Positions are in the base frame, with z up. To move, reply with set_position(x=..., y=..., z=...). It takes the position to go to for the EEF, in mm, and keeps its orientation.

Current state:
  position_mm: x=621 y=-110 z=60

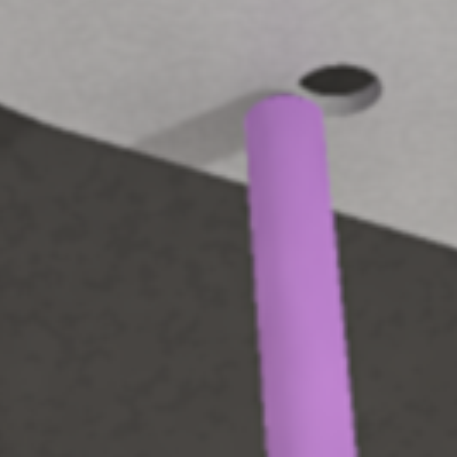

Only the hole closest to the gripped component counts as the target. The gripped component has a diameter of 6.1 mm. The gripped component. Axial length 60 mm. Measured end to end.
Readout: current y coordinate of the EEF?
-110 mm
